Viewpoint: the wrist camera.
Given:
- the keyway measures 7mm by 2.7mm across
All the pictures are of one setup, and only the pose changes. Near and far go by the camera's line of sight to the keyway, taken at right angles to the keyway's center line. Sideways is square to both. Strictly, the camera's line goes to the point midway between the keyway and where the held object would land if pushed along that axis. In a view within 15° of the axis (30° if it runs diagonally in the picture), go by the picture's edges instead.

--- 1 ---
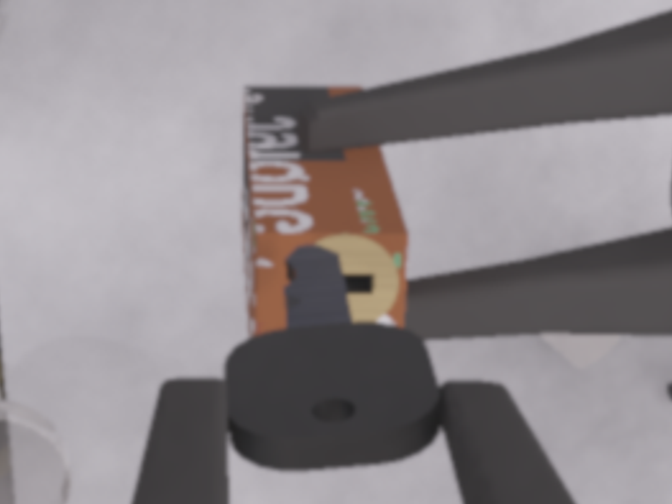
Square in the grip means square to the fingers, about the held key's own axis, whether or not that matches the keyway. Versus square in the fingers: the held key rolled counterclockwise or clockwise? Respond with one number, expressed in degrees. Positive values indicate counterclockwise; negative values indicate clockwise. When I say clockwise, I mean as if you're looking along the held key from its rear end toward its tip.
7
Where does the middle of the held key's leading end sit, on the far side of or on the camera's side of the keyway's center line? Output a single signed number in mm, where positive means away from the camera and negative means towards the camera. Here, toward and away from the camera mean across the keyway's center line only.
-6.3
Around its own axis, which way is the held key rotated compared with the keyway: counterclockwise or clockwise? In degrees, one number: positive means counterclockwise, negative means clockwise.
7
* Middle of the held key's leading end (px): (307, 254)

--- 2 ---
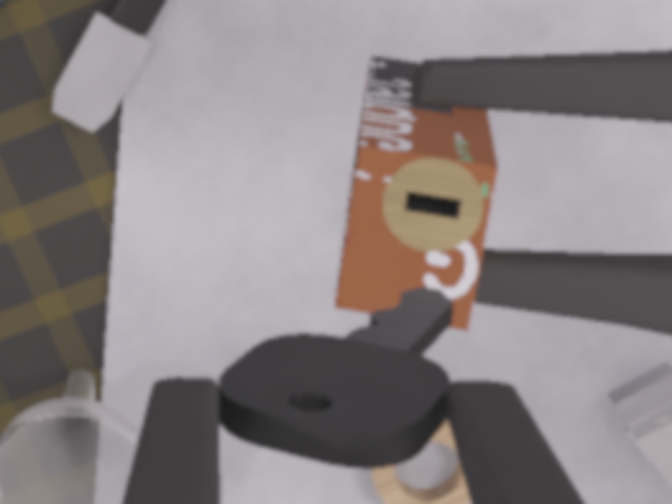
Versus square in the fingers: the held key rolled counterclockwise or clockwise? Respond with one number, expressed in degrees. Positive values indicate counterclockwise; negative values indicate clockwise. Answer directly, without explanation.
-1
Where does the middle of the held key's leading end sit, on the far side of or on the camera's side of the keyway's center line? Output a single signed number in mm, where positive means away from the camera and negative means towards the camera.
2.4
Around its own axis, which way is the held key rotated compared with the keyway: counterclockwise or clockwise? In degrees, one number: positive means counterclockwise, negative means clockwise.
6
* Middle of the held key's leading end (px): (431, 298)

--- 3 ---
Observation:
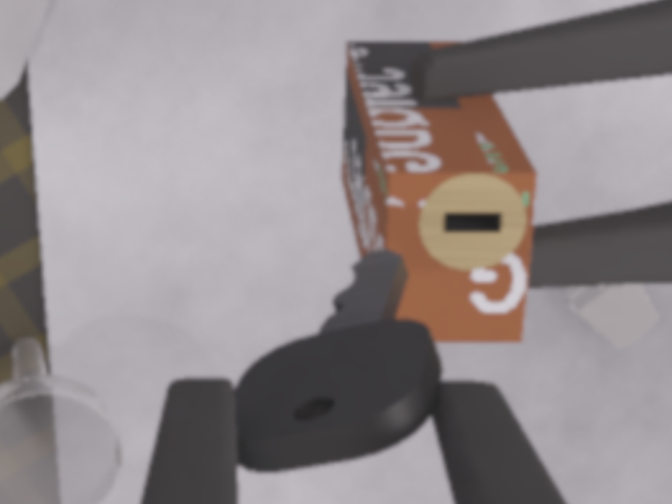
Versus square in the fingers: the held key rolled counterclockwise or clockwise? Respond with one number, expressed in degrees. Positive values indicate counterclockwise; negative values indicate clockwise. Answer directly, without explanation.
22
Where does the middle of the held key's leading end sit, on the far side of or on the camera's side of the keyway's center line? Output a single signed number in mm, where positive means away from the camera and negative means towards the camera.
-4.6
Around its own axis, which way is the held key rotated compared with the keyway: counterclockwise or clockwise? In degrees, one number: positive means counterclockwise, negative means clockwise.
22
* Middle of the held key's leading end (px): (380, 260)

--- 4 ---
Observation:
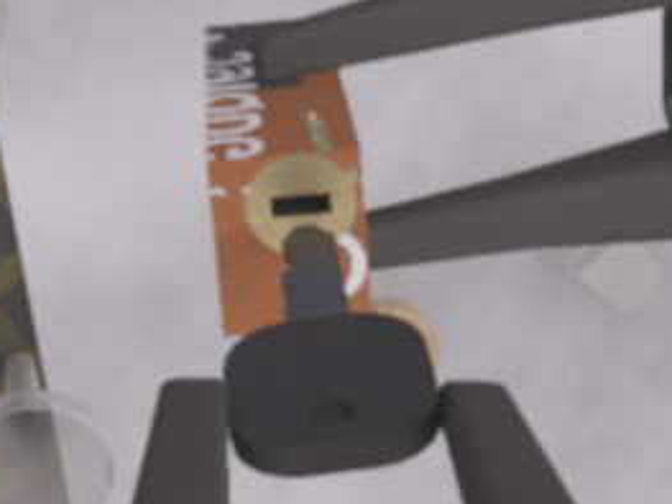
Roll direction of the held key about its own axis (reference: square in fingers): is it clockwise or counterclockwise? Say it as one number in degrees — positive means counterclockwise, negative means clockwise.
9
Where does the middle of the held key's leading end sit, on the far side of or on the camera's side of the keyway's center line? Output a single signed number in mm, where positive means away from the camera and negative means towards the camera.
2.3
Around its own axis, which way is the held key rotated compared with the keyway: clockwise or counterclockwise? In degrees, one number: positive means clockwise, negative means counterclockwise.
-4
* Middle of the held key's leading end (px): (304, 234)

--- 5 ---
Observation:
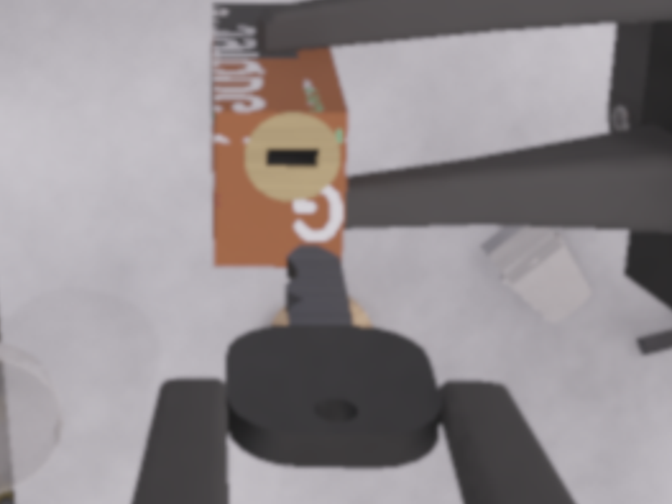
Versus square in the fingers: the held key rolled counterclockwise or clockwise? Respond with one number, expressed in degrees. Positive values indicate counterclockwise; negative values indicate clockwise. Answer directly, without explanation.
0
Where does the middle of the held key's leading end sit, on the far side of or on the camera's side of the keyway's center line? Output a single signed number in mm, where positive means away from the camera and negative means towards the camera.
0.0
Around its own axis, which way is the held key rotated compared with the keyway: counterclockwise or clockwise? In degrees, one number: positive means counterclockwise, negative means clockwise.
0
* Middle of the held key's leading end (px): (307, 254)

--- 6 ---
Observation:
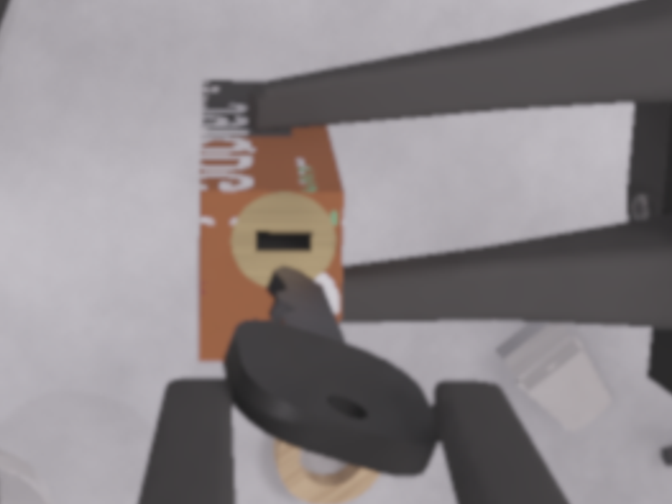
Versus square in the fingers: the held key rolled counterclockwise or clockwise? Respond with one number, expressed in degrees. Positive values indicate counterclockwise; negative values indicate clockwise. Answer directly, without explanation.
-19
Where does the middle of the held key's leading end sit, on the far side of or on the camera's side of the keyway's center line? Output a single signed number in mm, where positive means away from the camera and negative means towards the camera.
-0.1
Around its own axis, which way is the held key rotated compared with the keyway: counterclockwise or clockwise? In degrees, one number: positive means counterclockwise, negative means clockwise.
-19
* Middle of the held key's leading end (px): (288, 277)

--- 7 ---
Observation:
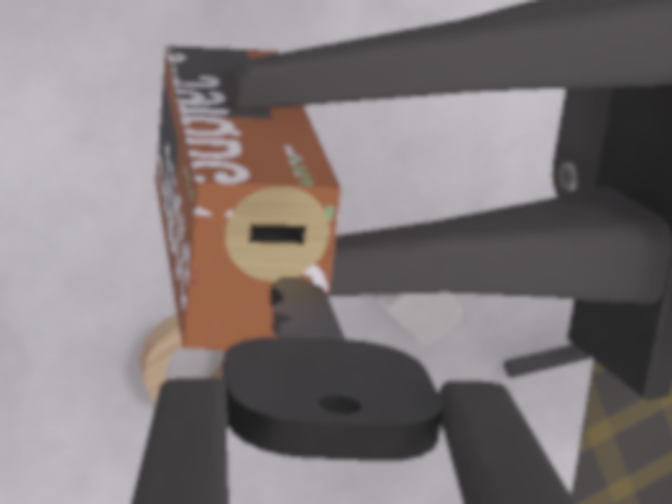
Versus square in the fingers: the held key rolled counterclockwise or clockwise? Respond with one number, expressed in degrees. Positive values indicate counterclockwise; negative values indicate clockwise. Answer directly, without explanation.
-3
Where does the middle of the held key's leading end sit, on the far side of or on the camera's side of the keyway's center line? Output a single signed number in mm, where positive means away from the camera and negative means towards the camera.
1.1
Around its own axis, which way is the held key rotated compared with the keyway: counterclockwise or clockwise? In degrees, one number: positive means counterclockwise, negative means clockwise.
0
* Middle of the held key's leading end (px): (290, 286)

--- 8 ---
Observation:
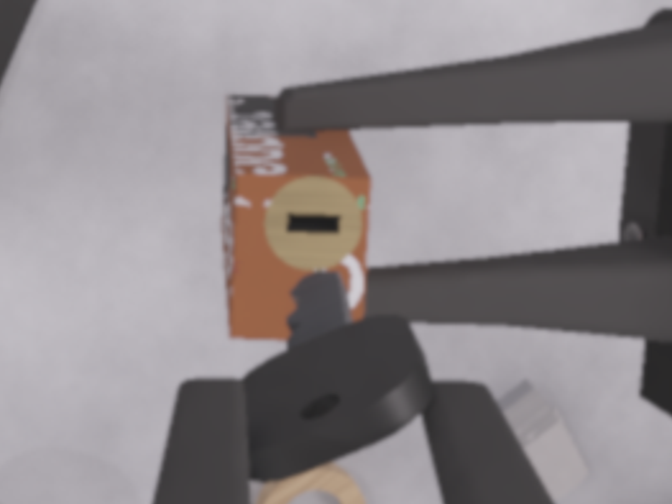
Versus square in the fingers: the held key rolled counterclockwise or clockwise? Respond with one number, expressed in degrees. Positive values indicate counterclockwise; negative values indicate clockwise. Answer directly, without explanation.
26
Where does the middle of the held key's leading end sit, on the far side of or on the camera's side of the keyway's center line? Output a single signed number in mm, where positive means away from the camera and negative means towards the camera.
-0.5
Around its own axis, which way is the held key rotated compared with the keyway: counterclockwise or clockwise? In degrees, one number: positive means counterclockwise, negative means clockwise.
28
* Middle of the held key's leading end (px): (314, 283)
